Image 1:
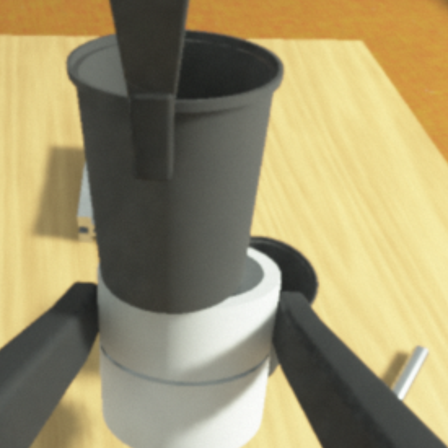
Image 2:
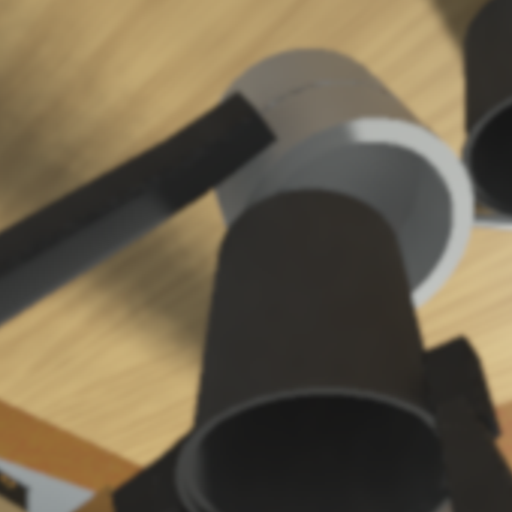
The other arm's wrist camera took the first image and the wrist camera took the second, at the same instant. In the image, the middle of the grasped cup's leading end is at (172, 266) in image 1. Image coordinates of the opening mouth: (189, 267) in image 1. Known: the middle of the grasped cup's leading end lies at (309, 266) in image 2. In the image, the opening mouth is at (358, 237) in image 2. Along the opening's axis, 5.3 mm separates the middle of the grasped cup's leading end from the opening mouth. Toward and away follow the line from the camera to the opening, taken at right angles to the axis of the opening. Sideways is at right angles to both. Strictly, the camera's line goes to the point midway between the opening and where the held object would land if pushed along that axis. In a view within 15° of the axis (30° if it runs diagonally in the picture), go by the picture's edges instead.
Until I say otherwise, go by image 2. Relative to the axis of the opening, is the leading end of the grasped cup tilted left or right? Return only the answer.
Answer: Right

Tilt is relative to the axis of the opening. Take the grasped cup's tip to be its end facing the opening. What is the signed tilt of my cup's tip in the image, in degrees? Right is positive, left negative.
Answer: 14°

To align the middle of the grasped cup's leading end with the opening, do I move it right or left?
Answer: Right

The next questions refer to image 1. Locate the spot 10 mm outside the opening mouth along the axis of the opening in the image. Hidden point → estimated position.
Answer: (190, 237)

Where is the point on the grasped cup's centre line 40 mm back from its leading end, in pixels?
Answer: (174, 134)

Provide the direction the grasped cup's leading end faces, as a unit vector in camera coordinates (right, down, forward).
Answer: [-0.03, 0.74, 0.68]

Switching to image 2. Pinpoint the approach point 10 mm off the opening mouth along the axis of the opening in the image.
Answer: (371, 259)

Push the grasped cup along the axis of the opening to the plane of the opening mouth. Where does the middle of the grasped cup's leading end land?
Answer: (303, 254)

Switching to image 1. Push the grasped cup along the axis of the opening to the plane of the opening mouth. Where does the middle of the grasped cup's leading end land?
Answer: (171, 282)

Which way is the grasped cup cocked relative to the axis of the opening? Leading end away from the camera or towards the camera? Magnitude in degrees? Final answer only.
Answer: Away, 14 deg

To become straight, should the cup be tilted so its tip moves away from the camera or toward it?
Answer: It should be tilted so its tip moves toward the camera.

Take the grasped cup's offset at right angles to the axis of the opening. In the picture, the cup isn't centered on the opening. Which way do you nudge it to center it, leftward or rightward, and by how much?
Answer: Rightward, 5 mm

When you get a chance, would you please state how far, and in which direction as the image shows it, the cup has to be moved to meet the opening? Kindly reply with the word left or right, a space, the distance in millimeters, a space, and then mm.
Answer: right 5 mm

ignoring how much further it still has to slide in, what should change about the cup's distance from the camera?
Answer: make it farther

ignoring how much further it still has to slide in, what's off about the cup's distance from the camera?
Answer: it's too close
